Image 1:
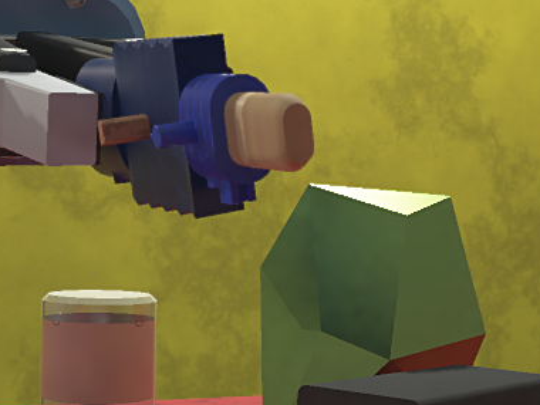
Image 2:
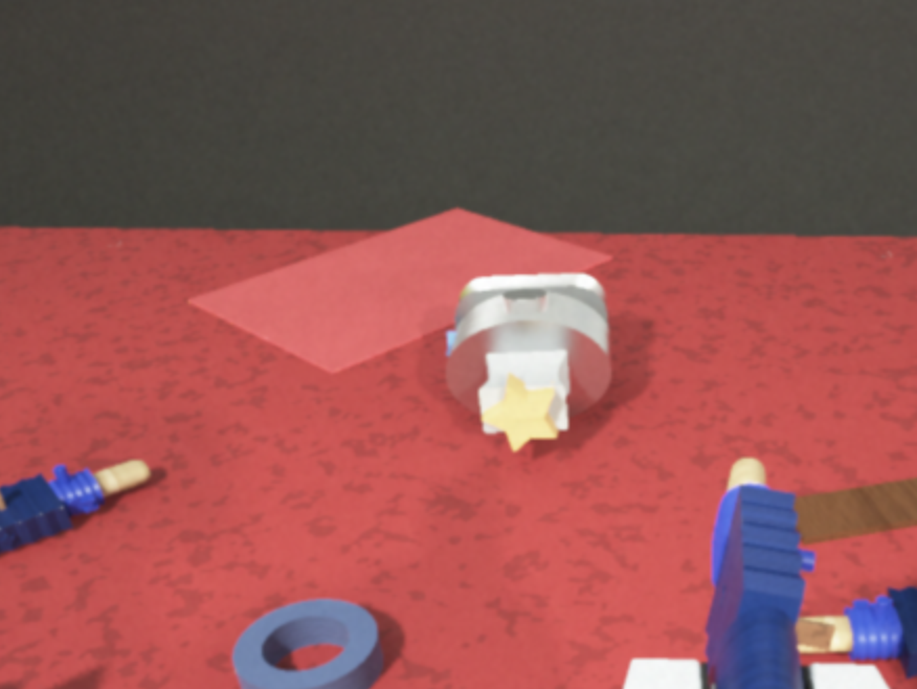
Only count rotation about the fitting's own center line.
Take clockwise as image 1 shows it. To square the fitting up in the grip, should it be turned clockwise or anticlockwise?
clockwise

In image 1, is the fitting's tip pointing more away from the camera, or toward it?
toward

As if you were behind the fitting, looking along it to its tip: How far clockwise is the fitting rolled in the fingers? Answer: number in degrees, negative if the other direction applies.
8
